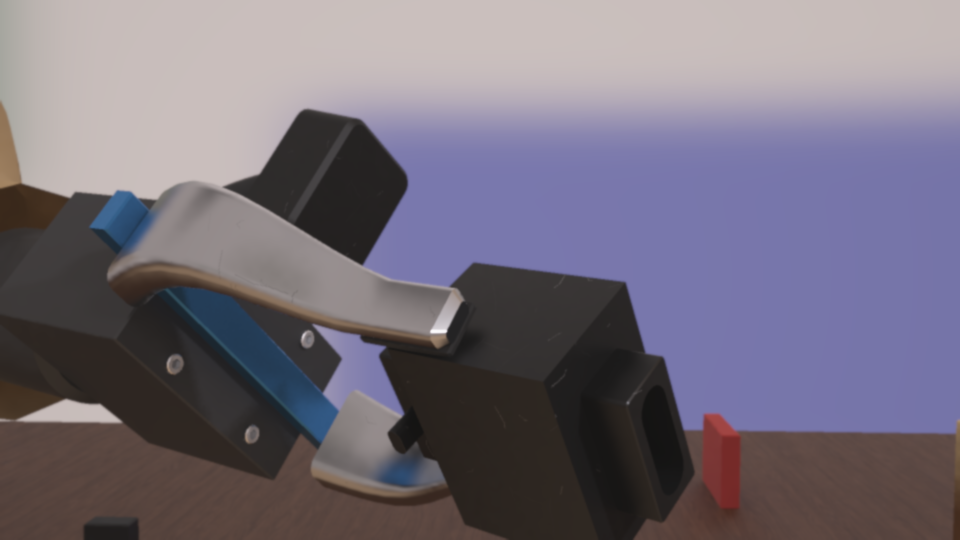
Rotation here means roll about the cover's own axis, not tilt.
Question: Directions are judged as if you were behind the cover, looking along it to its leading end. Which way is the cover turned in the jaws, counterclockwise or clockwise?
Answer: counterclockwise
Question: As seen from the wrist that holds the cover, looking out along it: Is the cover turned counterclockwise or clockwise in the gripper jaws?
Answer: counterclockwise
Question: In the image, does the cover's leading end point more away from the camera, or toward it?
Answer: toward
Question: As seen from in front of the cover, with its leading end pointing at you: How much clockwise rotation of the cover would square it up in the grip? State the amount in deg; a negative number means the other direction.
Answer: -17
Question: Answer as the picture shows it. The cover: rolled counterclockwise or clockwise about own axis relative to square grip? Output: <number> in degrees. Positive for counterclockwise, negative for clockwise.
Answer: -17
